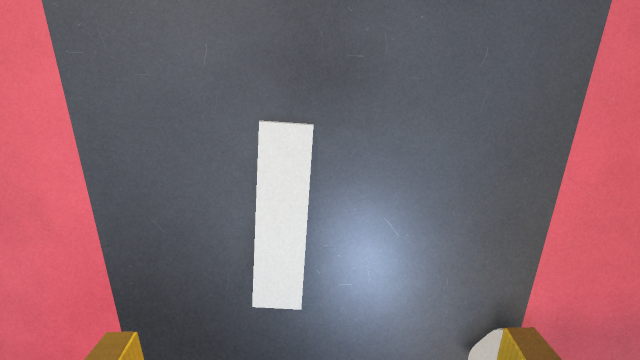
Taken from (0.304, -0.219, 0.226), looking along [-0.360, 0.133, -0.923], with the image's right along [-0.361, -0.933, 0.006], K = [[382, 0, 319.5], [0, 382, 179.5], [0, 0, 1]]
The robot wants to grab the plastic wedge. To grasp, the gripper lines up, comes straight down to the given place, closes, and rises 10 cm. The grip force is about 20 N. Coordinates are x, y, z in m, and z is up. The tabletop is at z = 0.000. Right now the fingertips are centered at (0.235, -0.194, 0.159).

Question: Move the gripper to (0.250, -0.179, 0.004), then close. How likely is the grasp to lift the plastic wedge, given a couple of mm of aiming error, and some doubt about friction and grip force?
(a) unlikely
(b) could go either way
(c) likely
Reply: b
